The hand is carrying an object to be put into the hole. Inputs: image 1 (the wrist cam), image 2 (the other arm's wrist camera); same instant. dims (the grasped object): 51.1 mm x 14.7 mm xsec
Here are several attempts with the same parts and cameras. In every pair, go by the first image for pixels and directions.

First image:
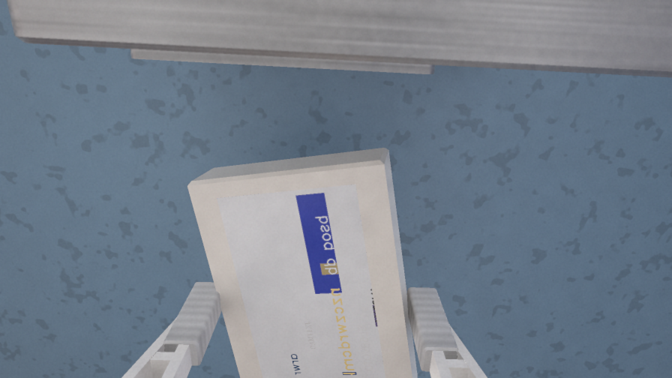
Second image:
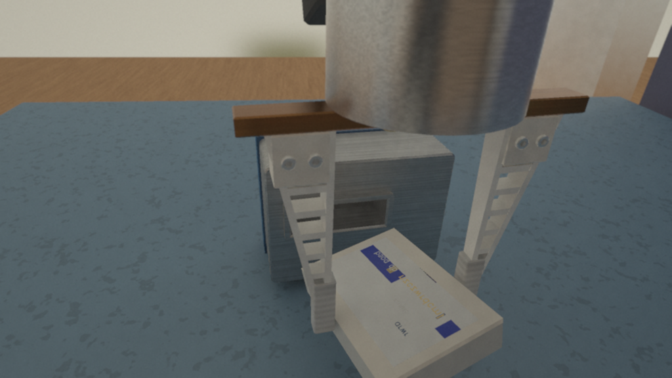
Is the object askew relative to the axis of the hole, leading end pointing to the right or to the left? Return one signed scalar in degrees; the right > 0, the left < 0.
-12
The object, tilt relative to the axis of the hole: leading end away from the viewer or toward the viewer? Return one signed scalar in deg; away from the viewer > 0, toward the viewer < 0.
+7
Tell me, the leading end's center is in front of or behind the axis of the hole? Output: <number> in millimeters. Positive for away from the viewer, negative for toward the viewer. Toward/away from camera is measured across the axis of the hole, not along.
+6.3
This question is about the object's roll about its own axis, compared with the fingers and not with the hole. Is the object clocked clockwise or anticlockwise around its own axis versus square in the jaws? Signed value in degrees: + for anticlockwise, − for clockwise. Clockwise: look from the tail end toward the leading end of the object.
+11
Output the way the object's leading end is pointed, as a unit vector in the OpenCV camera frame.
[-0.16, -0.94, -0.29]

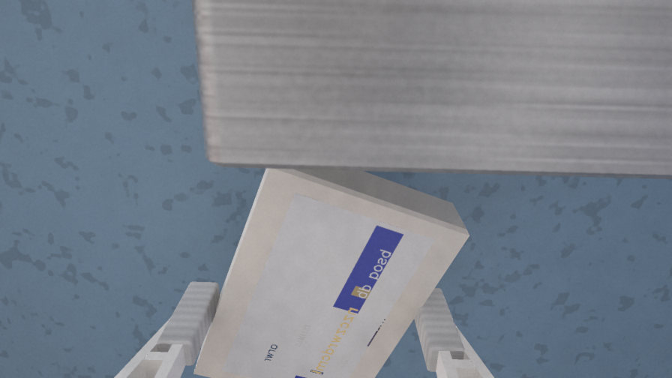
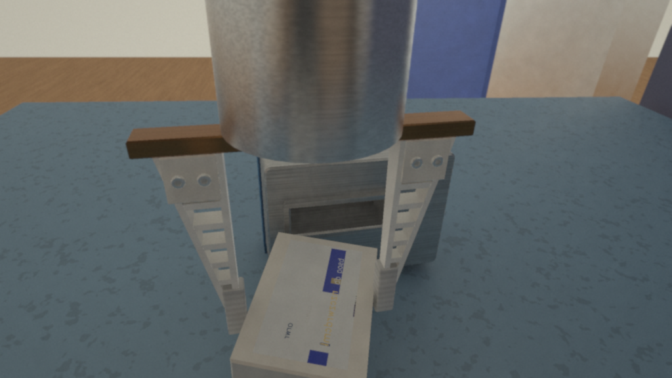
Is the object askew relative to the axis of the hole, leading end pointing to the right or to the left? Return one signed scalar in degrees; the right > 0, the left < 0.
+21
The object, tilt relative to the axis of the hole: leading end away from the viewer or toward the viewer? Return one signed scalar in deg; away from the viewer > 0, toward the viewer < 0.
-2
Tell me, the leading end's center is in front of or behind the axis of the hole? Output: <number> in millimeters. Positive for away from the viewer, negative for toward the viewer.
+7.5
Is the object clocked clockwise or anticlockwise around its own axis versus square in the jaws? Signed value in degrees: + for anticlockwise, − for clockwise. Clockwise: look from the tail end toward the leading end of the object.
-2
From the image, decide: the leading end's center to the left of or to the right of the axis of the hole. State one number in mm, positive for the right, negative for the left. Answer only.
-11.4
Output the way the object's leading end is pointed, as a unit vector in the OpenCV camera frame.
[0.38, -0.82, -0.43]
